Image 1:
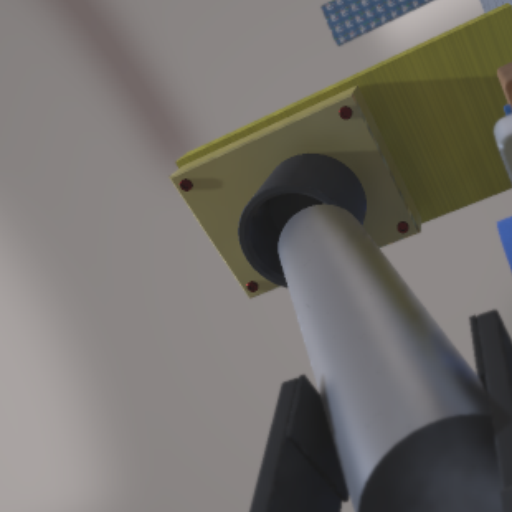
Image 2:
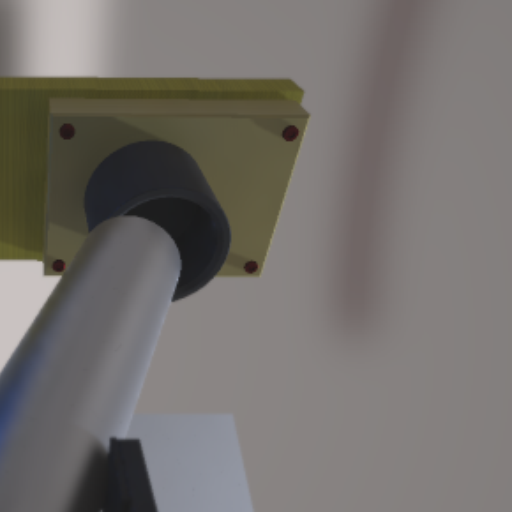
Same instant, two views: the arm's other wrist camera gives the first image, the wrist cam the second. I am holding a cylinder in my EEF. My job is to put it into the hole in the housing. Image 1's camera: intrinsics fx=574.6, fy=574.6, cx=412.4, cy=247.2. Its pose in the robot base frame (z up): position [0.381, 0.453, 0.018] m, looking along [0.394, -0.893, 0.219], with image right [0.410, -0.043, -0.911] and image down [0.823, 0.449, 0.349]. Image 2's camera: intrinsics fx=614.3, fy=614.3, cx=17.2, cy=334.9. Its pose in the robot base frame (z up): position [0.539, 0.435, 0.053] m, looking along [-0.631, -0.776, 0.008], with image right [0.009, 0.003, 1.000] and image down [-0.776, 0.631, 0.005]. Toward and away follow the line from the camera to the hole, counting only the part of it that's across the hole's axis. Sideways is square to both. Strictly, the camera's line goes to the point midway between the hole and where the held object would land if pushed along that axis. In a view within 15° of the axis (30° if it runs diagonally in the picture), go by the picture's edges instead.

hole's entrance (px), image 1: (296, 240)
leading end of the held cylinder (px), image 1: (322, 246)
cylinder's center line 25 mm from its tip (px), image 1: (337, 274)
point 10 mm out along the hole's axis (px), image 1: (289, 253)
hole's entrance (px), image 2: (162, 250)
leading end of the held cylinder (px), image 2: (129, 262)
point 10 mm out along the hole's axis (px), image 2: (168, 268)
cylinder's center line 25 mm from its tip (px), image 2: (108, 306)
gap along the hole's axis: 10.4 mm
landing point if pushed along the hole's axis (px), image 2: (124, 244)
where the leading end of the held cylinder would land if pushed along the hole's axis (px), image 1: (328, 233)

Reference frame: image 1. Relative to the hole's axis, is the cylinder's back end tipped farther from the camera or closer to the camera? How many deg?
15° closer

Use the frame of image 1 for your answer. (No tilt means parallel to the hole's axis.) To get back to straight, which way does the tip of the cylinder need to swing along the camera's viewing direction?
Toward the camera

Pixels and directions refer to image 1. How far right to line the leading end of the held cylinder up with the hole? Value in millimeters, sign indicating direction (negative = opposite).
-8.9

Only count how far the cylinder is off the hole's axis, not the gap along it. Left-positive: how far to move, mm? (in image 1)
8.9 mm

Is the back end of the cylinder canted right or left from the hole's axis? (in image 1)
right

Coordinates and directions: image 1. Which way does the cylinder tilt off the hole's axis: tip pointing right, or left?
left

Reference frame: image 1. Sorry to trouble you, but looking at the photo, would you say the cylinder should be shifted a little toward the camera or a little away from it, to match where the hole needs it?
away

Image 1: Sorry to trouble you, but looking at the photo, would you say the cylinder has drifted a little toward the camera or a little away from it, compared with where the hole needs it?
toward
